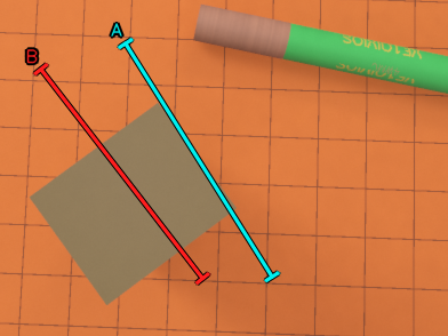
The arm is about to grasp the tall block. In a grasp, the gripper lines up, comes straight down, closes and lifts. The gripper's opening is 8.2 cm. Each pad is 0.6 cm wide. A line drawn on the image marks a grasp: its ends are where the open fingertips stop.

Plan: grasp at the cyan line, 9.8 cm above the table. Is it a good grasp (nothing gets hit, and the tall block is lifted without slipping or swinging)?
Yes.
